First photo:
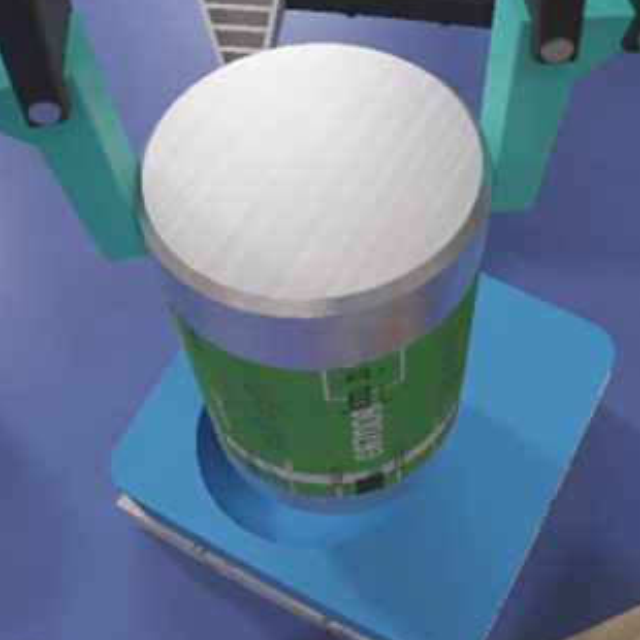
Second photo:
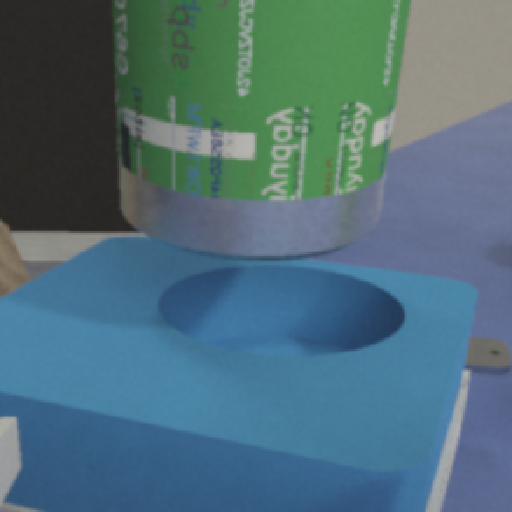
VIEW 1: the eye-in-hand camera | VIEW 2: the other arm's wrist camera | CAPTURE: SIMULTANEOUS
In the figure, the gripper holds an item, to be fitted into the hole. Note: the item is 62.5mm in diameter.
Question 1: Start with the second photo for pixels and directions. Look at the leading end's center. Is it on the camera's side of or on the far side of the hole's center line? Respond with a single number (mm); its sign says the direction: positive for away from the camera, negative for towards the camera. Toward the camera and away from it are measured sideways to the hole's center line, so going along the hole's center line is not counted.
-2.4
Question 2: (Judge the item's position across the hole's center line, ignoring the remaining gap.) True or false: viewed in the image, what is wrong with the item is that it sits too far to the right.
False
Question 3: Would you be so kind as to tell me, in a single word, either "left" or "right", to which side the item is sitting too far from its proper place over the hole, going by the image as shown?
left
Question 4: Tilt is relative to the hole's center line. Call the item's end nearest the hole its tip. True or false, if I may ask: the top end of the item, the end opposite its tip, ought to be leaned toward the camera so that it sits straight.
False
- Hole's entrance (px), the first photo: [307, 436]
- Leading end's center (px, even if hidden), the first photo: [336, 402]
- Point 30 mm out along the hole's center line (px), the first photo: [297, 396]
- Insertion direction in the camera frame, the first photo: [0.00, 0.46, 0.89]
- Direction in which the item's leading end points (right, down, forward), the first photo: [0.00, 0.54, 0.84]
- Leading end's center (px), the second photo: [249, 213]
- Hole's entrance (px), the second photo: [280, 304]
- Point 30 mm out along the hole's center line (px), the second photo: [288, 188]
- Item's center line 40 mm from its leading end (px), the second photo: [258, 33]
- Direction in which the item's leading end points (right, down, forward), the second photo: [-0.03, 0.83, 0.56]
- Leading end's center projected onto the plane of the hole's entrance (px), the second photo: [245, 306]
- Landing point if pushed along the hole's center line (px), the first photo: [340, 434]
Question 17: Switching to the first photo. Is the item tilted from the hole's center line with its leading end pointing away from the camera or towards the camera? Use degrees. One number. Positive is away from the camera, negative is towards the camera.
-5
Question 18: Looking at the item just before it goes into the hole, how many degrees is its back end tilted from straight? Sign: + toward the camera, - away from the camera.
-5°
